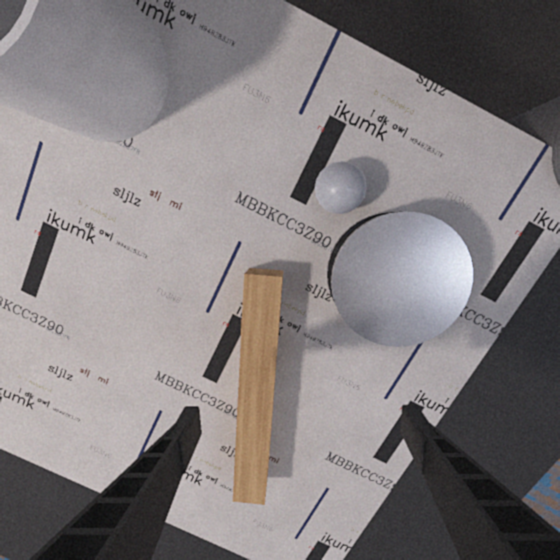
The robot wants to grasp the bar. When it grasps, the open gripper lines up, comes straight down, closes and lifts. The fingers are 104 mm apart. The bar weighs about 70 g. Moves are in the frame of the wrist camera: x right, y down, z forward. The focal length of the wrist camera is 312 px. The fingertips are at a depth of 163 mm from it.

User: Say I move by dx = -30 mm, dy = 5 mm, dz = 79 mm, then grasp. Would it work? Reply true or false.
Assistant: true
